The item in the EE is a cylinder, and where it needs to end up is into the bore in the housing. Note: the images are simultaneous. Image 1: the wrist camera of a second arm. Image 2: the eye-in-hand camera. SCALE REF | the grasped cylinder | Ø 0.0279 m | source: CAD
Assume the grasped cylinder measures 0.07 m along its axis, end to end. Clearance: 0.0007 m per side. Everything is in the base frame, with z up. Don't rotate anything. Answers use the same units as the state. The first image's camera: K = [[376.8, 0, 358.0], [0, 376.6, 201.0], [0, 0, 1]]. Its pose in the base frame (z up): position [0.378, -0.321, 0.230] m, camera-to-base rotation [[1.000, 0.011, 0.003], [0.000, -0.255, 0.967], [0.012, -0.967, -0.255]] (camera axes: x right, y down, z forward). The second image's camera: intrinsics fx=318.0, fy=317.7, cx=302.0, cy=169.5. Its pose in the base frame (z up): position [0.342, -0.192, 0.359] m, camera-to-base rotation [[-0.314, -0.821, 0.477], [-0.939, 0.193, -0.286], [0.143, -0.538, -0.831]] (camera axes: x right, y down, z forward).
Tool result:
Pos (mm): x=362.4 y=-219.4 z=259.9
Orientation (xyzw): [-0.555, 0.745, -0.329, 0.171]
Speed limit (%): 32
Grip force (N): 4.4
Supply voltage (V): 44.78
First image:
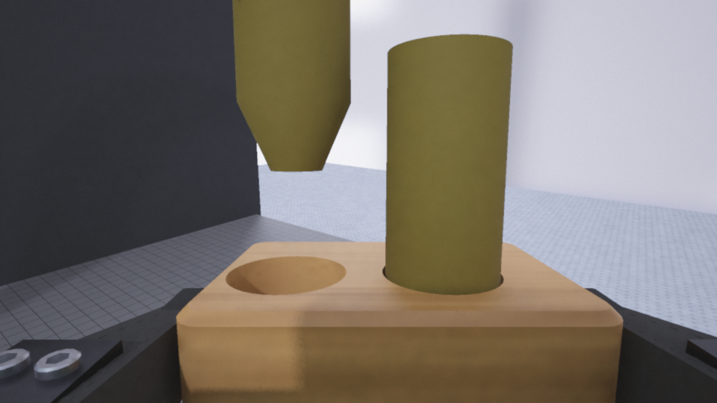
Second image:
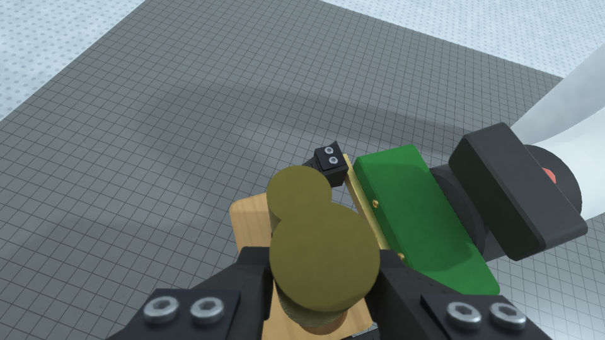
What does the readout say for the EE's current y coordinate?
-219.4 mm
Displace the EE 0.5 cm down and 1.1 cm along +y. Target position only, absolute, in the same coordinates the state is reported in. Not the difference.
x=362.4 y=-208.4 z=254.9
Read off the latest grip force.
4.4 N
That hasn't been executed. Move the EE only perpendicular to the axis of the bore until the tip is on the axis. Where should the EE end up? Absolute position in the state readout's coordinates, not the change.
x=360.5 y=-225.2 z=260.6
